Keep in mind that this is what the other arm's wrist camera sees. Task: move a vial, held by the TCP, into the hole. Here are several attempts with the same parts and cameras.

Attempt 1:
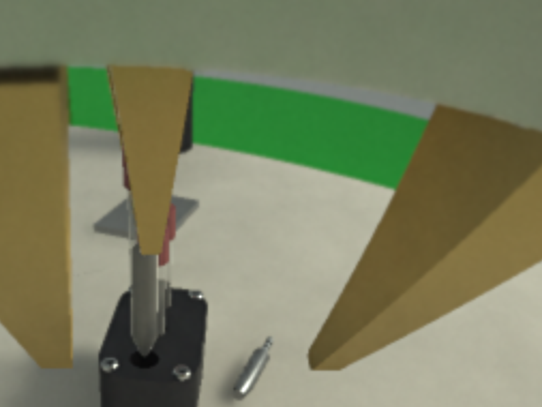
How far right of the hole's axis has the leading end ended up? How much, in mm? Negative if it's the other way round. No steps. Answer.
0.0

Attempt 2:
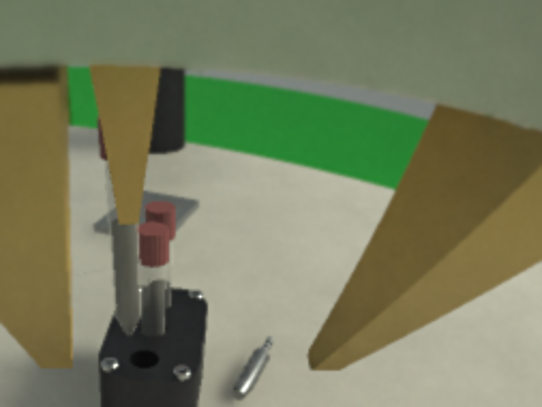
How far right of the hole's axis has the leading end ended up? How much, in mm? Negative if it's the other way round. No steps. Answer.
-5.2

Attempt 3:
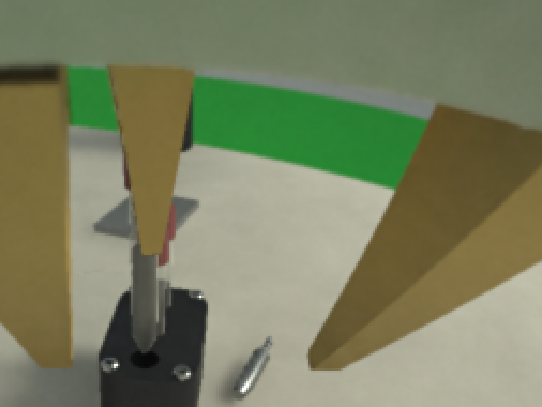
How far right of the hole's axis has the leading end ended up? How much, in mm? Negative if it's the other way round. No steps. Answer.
0.1

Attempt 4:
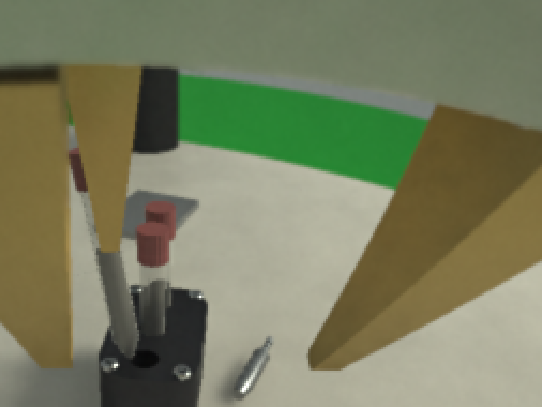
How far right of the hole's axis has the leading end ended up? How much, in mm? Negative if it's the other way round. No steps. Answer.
-5.2

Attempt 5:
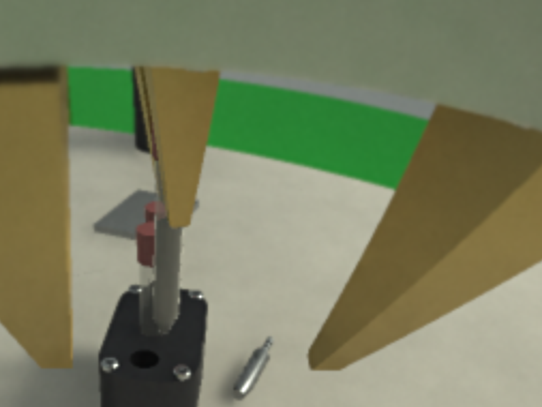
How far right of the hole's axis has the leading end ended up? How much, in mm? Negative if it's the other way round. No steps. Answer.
6.7

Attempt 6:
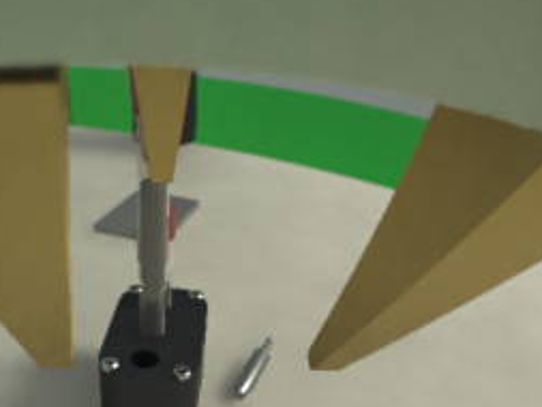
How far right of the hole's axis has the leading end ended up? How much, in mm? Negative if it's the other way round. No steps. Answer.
2.7

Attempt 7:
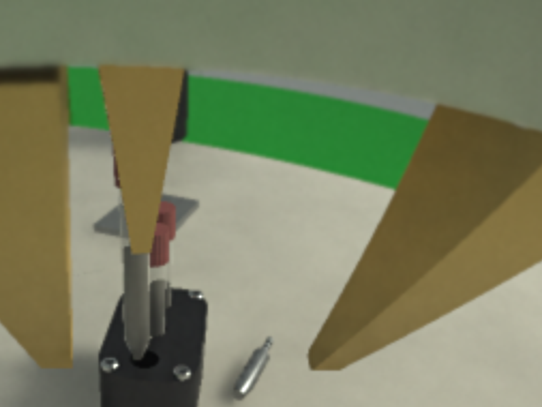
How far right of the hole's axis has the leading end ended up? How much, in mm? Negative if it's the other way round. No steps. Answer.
-2.4

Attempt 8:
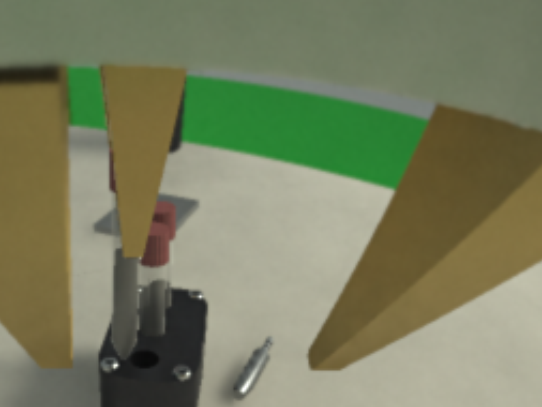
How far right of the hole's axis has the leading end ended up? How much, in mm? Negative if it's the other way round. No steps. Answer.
-7.4
